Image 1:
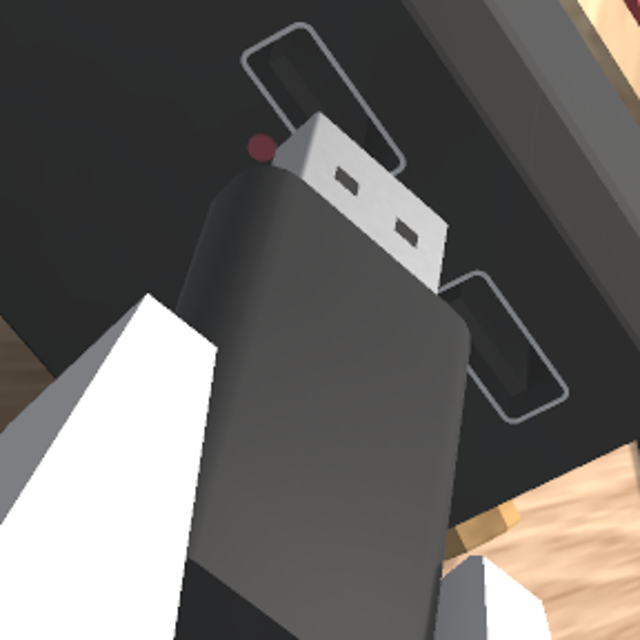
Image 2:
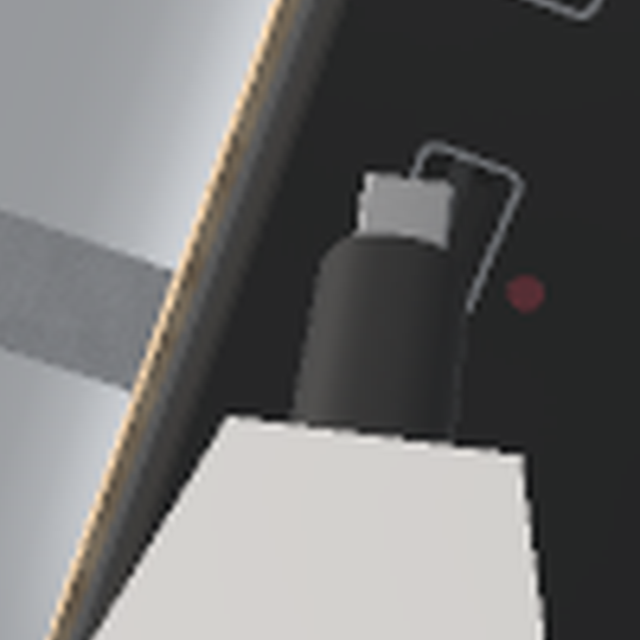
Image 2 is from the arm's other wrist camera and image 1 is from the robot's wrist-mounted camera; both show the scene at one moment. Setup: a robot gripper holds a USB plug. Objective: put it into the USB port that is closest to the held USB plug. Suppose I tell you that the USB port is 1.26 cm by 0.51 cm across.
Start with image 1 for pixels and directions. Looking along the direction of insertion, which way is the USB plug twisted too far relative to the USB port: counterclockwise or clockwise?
counterclockwise
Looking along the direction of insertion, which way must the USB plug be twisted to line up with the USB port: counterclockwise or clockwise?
clockwise
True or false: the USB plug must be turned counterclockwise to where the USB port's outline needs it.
False
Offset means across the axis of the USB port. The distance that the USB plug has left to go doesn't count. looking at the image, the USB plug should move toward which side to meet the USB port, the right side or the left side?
the left side
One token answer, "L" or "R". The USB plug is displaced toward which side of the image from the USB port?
R
